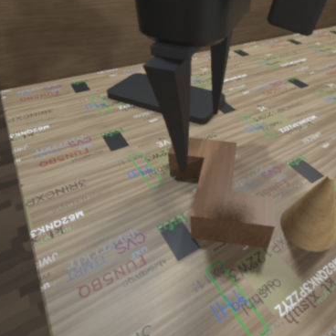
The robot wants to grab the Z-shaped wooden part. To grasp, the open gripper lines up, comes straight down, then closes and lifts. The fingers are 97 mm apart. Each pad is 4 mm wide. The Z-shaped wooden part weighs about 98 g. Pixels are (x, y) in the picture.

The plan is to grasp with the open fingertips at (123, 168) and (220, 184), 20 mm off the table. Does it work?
No
